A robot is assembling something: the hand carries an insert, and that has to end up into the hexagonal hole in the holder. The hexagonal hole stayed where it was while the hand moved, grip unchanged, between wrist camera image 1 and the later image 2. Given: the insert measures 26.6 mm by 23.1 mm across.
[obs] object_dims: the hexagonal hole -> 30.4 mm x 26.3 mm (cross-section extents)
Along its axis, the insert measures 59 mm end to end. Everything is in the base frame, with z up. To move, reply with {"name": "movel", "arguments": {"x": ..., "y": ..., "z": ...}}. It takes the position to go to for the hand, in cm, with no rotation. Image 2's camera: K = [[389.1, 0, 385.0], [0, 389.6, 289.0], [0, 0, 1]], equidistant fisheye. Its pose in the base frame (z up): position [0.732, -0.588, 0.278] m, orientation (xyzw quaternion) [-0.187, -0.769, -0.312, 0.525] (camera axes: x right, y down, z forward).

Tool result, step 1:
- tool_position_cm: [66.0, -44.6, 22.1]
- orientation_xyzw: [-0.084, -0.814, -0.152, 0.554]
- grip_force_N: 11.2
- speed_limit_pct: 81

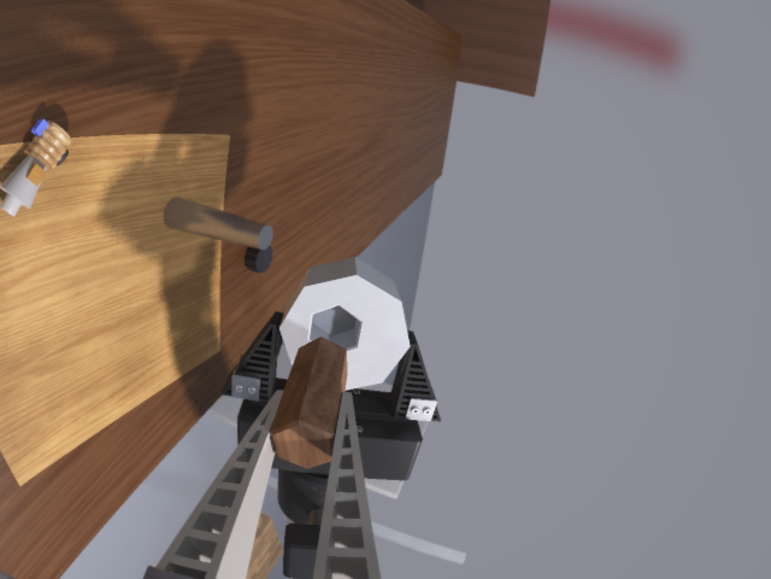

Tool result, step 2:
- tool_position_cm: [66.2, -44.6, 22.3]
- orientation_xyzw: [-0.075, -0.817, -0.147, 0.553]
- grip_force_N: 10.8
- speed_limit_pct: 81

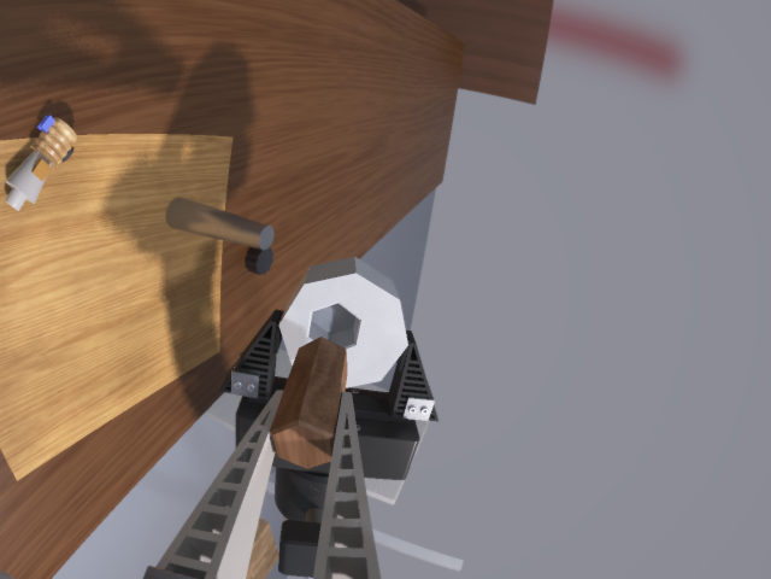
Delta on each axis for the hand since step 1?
[0.2, 0.0, 0.2]
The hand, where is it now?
[66.2, -44.6, 22.3]
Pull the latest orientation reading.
[-0.075, -0.817, -0.147, 0.553]
